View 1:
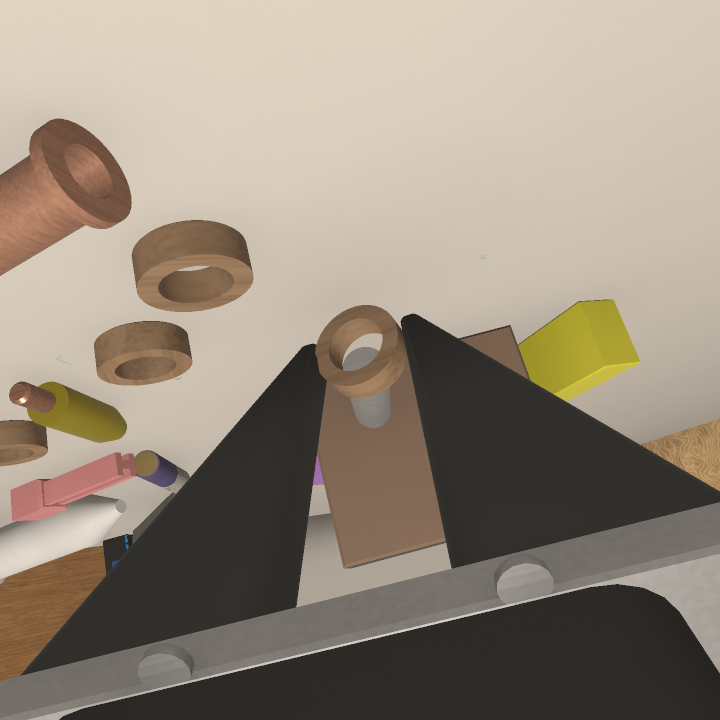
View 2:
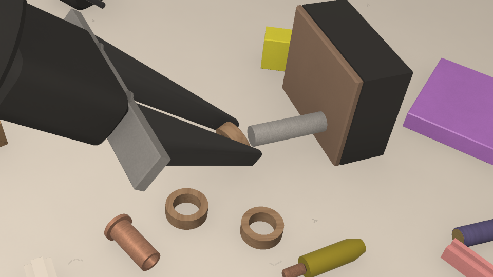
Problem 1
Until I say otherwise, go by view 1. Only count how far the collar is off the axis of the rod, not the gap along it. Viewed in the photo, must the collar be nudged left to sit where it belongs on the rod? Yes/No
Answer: Yes
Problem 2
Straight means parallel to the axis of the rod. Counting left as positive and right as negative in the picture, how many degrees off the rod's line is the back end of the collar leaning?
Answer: 20°
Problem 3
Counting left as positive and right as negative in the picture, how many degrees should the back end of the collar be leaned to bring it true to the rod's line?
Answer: -20°
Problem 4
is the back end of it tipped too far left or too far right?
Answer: left
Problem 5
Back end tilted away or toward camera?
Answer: away
